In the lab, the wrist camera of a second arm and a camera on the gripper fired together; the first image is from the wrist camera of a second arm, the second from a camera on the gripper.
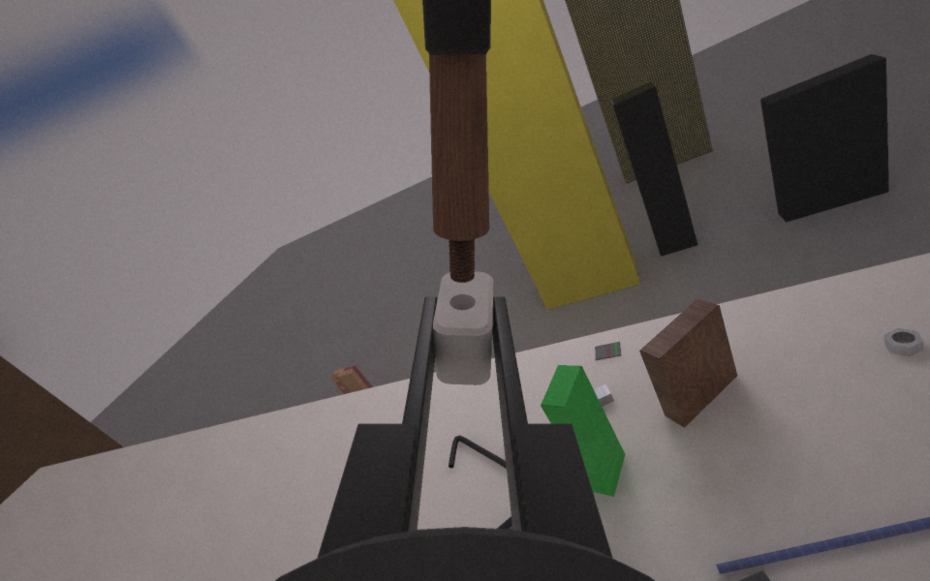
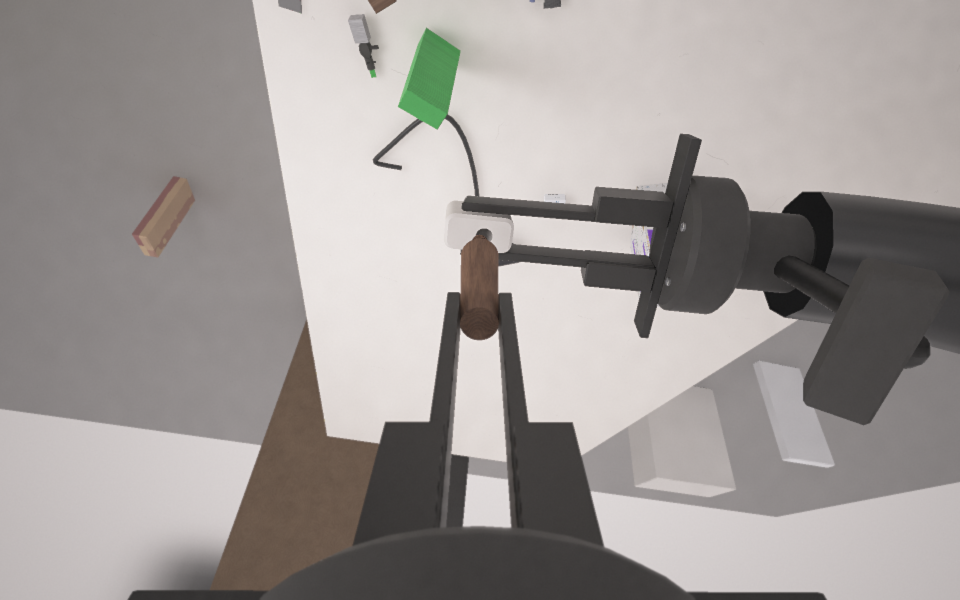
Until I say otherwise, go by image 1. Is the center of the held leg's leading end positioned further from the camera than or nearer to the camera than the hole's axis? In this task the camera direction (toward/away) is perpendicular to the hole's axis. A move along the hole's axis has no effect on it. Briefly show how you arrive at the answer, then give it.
Image 1: leading end at (462, 276), hole at (462, 302)
Image 2: leading end at (479, 242), hole at (484, 236)
Let g be the gap along the axis, d the offset away from image 1's camera, and s the offset to the right in image 1
s ≈ 0.1 mm
In image 1 it looks 10.0 mm out along the axis: 0.79 g + 0.61 d = 10.0
In image 2 it looks -3.0 mm across the axis (right is positive): -0.99 d + 0.17 s = -3.0
Solving: g = 10.3 mm, d = 3.0 mm
Final answer: Further
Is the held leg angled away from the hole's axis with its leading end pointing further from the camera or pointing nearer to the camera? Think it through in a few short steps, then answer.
If it were straight, the held leg would be seen about 56° from end-on
It's seen about 58° from end-on
Its back end leans 58 - 56 = 2° further from the camera, so its leading end points nearer to the camera
Final answer: Nearer
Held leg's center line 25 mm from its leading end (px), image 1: (461, 218)
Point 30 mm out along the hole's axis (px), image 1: (461, 236)
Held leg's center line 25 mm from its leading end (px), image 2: (479, 259)
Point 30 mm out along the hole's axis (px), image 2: (486, 255)
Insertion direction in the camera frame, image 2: [-0.04, -0.48, 0.88]
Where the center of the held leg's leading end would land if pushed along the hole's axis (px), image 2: (479, 236)
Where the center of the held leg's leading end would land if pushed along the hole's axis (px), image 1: (462, 297)
